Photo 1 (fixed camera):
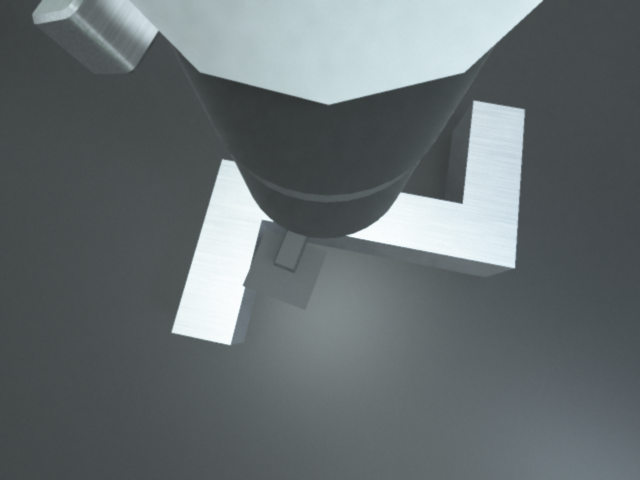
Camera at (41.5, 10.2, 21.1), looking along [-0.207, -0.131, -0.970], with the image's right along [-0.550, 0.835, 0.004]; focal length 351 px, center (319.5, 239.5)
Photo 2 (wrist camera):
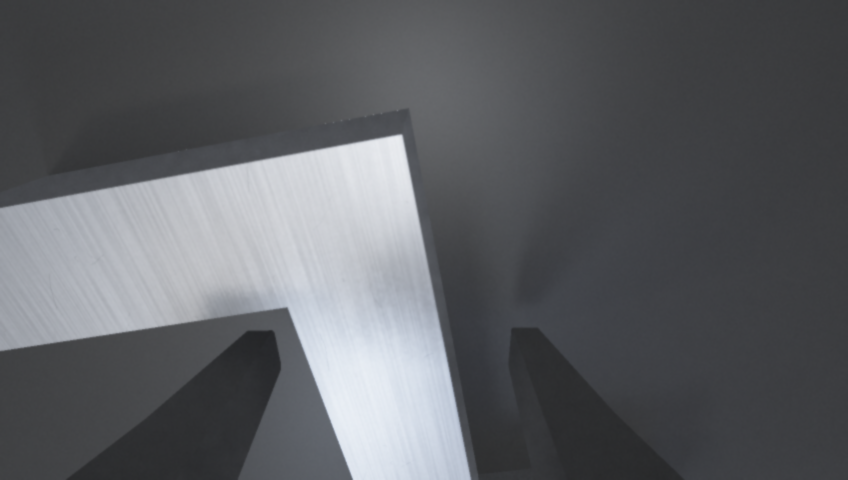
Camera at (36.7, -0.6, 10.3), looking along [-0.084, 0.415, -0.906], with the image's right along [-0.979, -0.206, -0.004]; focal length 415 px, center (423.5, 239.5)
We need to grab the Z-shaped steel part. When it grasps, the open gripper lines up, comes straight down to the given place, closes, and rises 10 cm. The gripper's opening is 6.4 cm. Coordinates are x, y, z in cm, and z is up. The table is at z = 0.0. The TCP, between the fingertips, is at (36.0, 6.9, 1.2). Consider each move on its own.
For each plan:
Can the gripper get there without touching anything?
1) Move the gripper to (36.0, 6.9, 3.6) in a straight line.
Yes
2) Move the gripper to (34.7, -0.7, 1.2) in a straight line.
No
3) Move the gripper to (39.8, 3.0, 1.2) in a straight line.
No
